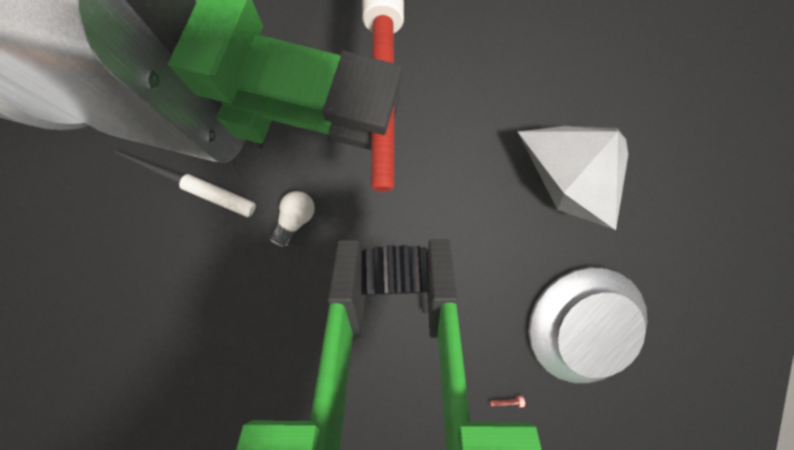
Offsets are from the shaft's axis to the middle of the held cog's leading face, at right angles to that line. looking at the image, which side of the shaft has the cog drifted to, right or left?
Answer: right
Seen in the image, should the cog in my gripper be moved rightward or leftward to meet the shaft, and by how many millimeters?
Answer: Leftward, 3.9 mm
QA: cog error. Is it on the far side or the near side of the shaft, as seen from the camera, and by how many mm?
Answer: Far side, 2.1 mm
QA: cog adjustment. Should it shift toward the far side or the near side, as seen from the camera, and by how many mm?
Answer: Near side, 2.1 mm
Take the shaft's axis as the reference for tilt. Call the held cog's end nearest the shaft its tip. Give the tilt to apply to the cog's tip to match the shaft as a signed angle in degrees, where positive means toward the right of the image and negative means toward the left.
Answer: +2°
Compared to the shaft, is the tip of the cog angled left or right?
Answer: Left.
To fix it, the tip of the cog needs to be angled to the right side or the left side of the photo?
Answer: It needs to be angled to the right side.
